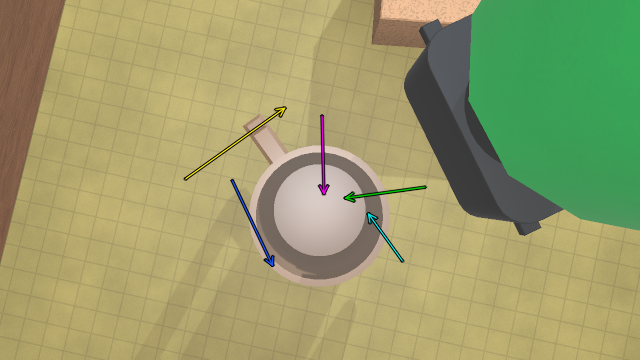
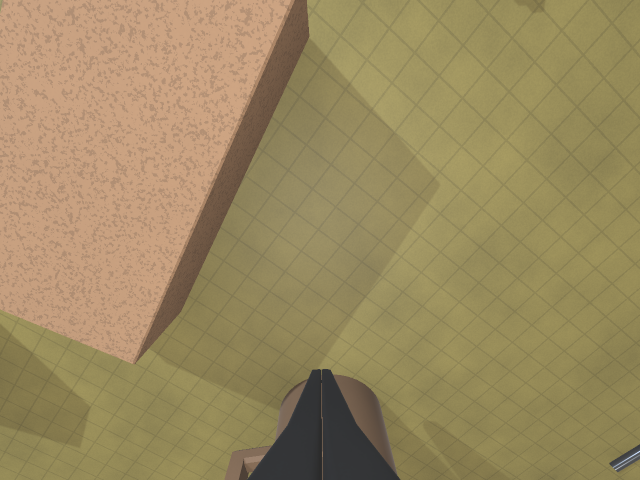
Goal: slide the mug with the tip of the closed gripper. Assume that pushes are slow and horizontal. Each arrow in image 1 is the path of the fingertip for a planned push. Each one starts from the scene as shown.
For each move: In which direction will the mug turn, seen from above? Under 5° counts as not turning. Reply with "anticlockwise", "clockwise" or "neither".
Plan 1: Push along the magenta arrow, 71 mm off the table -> clockwise
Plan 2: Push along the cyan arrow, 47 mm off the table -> anticlockwise
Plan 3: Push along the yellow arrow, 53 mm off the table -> clockwise
